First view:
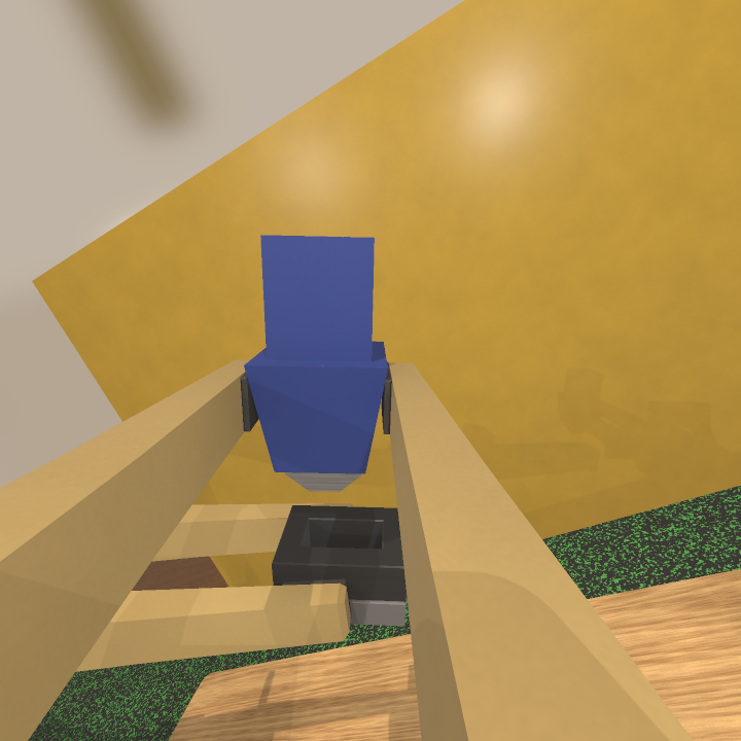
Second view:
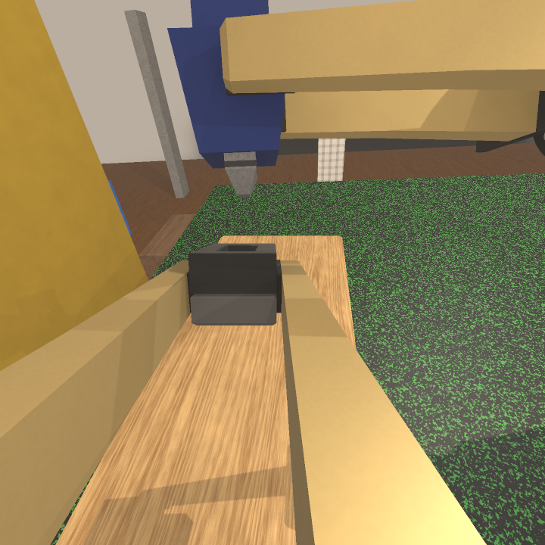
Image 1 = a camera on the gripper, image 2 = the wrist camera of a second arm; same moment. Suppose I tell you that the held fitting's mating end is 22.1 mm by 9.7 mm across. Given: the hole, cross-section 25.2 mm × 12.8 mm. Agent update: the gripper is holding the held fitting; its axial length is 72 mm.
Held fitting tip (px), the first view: [325, 487]
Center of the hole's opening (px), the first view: [343, 532]
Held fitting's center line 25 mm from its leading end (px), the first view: [324, 411]
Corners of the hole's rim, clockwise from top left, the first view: [308, 518], [382, 520], [382, 548], [301, 545]
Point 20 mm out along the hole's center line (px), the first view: [342, 479]
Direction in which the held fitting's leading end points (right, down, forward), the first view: [-0.02, 0.97, 0.26]
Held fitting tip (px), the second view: [244, 195]
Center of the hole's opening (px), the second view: [239, 247]
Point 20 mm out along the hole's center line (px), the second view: [238, 192]
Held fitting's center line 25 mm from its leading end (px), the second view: [239, 119]
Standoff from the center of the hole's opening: 18.6 mm
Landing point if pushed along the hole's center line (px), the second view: [245, 248]
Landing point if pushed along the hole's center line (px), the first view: [326, 537]
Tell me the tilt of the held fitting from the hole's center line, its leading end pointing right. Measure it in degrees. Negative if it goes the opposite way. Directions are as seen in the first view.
-1.1
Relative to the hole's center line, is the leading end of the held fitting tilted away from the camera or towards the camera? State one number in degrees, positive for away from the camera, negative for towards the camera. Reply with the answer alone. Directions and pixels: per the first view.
-2.7
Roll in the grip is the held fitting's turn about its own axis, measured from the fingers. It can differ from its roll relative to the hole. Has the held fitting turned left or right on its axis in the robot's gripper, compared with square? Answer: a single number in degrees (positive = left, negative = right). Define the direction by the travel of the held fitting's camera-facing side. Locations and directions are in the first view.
0.0
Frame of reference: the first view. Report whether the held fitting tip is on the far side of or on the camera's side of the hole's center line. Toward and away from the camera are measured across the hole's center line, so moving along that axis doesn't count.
Camera's side
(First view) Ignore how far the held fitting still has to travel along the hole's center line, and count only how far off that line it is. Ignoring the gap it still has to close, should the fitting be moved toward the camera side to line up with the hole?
No
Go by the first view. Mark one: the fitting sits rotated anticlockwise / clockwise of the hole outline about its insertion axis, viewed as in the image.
anticlockwise
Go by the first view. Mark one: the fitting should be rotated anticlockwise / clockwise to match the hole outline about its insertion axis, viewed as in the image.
clockwise
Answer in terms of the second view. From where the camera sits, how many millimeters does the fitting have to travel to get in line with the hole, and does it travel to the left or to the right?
2.0 mm, to the left
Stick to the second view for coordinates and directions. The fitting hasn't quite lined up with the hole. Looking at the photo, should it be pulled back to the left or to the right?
It should be pulled back to the left.
